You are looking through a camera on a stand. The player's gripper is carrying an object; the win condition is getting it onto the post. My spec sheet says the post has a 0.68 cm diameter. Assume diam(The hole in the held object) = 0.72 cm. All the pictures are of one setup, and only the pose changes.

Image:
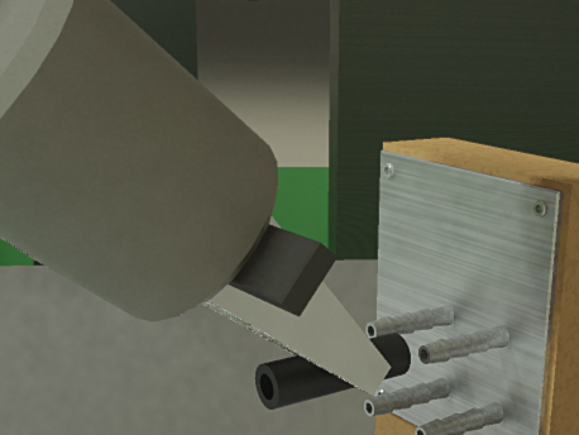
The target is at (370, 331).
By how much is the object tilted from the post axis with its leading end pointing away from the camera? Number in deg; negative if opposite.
-2
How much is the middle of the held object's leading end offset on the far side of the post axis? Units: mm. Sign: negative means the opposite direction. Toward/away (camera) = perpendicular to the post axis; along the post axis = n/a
-14
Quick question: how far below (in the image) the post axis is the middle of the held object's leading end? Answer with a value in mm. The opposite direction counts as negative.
8
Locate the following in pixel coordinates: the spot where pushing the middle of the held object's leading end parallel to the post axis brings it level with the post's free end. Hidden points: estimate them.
(403, 352)

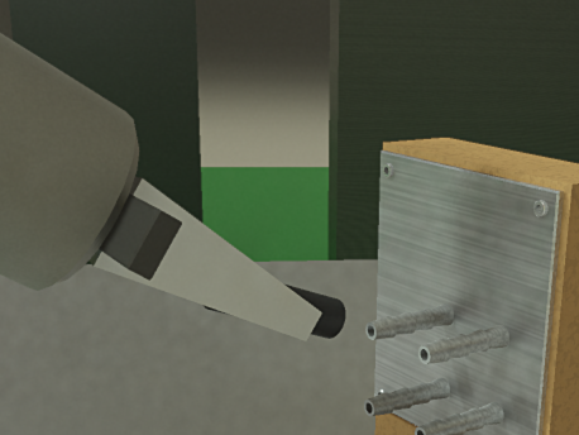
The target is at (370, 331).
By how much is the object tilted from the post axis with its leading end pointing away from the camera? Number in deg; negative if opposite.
9
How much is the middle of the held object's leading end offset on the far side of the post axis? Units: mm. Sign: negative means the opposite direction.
11
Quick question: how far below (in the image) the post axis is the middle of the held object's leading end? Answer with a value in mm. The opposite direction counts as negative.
-6
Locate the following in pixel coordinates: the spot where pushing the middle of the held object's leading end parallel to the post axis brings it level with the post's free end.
(346, 316)
